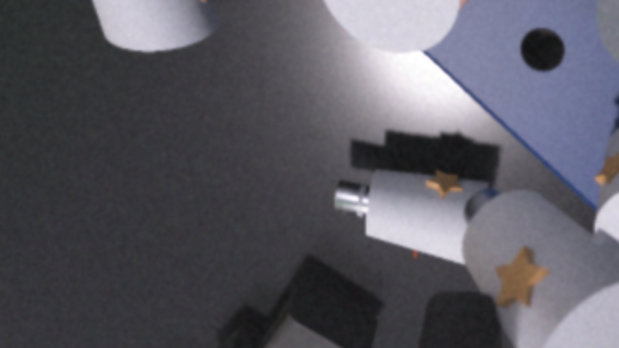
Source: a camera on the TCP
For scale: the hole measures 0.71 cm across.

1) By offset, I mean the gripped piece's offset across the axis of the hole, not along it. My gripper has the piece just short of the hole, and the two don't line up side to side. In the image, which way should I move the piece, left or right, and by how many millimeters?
Right, 5.7 mm
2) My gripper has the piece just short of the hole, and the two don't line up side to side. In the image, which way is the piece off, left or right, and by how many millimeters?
Left, 5.7 mm
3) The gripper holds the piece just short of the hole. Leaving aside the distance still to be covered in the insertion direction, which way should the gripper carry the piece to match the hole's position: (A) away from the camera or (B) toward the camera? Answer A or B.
B
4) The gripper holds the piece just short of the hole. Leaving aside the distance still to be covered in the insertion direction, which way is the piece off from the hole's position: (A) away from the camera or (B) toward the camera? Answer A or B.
A
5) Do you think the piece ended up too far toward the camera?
No
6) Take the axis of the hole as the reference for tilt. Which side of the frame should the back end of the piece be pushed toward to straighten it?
Left
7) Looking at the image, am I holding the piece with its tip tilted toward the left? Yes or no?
Yes
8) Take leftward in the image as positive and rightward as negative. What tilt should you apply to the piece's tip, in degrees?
-32°
